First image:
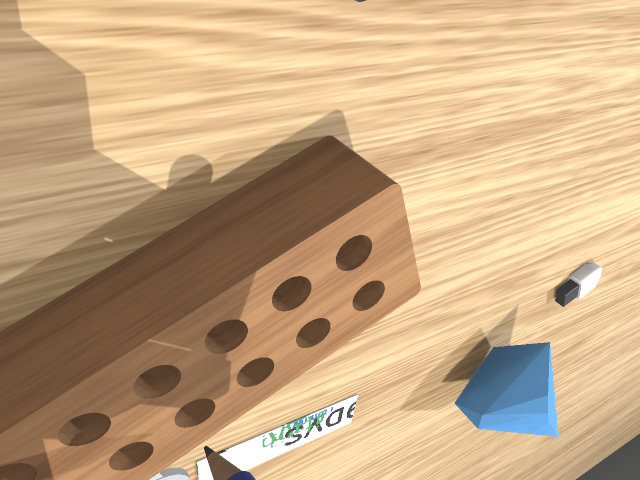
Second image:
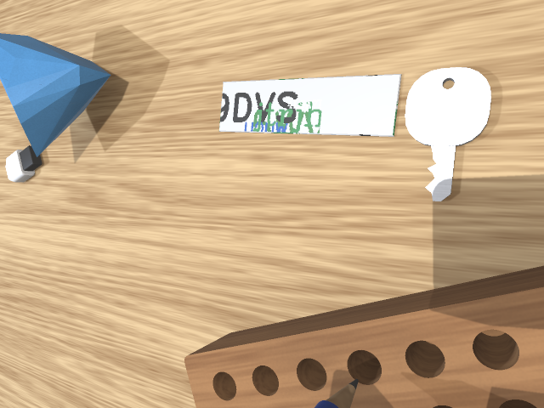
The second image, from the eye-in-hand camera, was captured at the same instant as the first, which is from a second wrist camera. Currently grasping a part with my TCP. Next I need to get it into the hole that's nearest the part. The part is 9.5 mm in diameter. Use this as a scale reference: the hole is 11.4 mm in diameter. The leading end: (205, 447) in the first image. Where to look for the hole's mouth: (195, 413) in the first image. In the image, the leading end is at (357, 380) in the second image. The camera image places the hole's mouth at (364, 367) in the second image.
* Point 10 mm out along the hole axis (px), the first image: (206, 443)
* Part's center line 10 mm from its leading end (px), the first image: (223, 471)
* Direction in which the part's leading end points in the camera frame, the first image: [-0.61, -0.27, 0.75]
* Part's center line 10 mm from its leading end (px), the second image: (342, 401)
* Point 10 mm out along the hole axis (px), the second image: (355, 379)
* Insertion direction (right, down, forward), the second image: [0.48, -0.02, 0.88]
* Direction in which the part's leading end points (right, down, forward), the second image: [0.61, -0.27, 0.75]
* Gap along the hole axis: 11 mm
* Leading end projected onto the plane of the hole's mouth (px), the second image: (365, 367)
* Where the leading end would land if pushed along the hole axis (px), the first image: (193, 414)

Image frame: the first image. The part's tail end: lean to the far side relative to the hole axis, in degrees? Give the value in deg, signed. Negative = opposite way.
-14.4

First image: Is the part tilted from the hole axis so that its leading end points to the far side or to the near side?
Far side

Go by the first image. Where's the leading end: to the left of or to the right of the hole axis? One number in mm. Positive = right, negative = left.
-1

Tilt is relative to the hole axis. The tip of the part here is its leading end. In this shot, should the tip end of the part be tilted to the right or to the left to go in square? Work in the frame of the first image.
It should be tilted to the right.

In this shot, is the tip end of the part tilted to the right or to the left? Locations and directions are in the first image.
It's tilted to the left.
